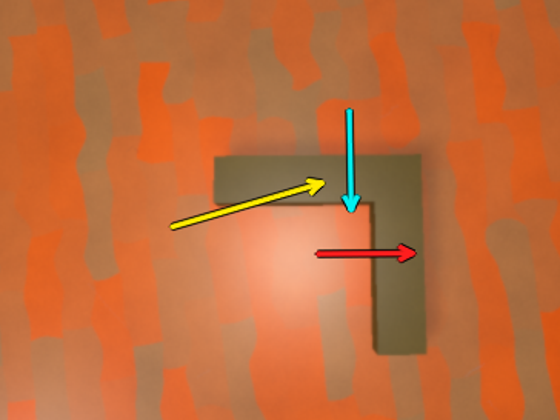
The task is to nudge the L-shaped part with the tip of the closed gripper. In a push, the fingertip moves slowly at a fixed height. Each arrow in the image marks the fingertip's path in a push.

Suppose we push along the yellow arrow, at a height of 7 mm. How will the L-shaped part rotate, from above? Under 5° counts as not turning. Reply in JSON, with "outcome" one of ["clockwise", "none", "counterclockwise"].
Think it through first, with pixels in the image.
The push goes from (172, 226) to (321, 183).
In the image, it goes mostly right.
The center of mass is at (349, 220).
The push's line passes above the center of mass.
Pushing right, above the center of mass, turns it clockwise.
Answer: {"outcome": "clockwise"}
